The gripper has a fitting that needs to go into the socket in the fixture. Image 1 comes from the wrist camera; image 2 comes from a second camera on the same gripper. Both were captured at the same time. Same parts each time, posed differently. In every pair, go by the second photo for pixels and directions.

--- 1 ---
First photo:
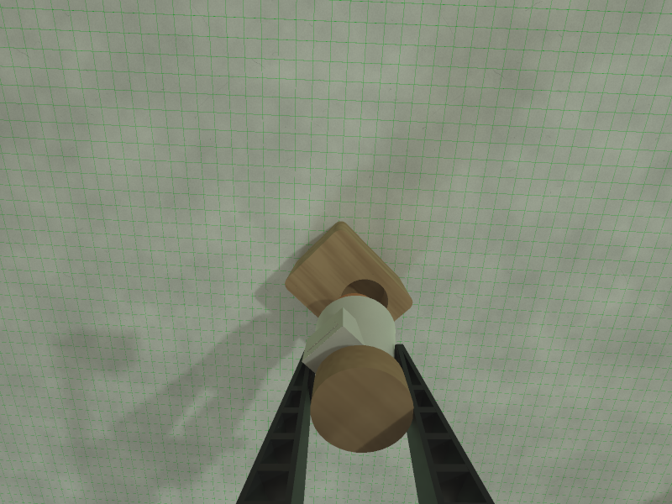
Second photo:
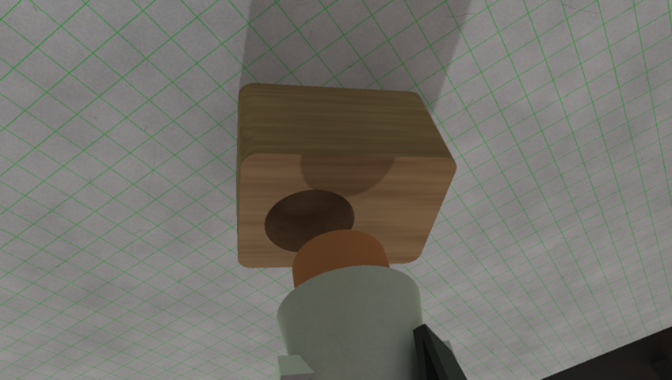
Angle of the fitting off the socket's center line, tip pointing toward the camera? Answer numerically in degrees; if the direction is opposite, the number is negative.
0
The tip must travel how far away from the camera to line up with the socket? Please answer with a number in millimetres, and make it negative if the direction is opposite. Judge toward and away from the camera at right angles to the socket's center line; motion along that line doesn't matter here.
3
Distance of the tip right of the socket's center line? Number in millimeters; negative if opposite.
7
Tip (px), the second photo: (338, 260)
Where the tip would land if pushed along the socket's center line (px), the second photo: (328, 213)

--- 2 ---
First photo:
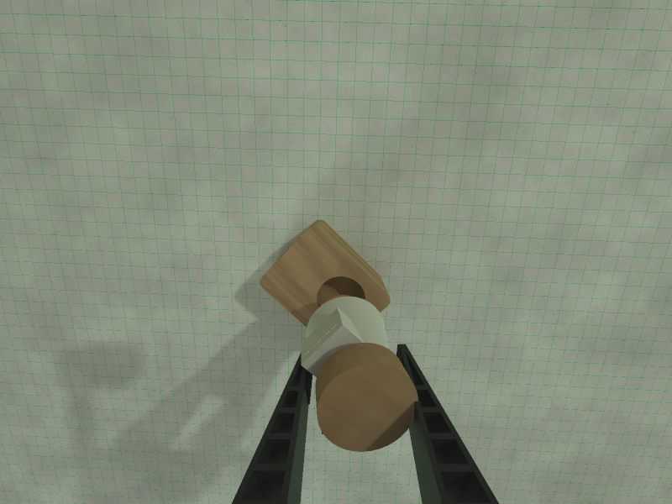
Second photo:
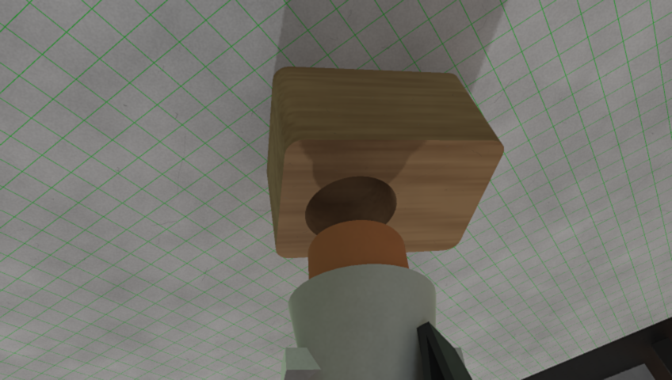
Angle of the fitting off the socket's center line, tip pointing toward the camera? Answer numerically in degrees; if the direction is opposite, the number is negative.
4
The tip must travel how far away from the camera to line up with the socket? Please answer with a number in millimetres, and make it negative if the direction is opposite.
3
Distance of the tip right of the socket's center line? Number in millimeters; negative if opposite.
-2
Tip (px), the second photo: (355, 247)
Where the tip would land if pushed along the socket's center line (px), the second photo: (344, 205)

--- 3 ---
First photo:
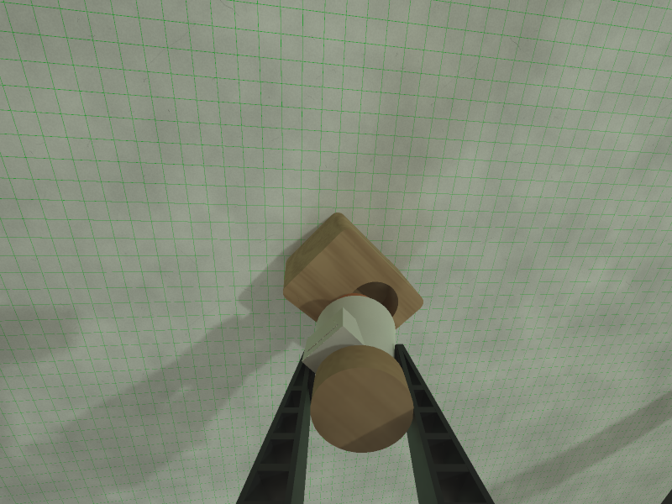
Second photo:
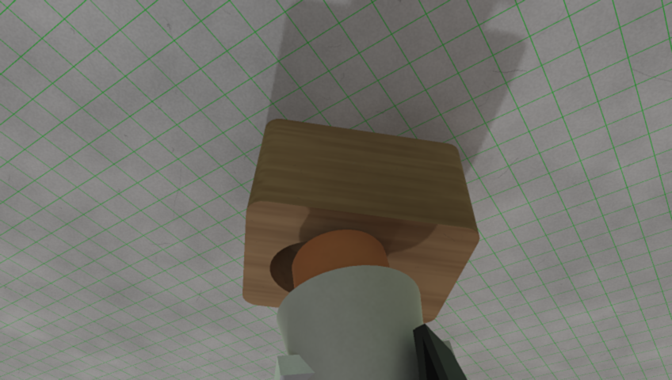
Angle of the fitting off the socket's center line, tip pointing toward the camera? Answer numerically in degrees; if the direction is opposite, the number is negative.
-1
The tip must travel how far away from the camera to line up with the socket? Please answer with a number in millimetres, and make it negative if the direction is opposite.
11
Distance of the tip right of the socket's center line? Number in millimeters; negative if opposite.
7
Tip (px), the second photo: (338, 260)
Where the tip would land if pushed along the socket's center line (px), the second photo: (338, 252)
